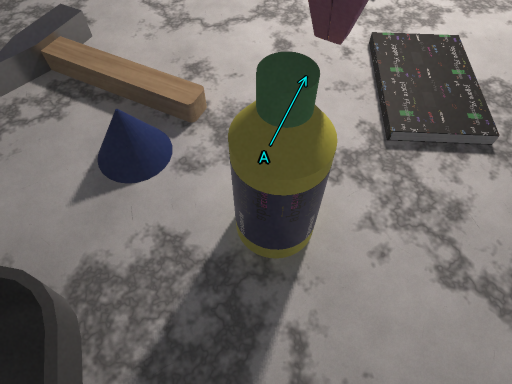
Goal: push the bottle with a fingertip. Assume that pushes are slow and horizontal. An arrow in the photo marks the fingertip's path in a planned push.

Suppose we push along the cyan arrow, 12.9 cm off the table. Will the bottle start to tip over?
Yes
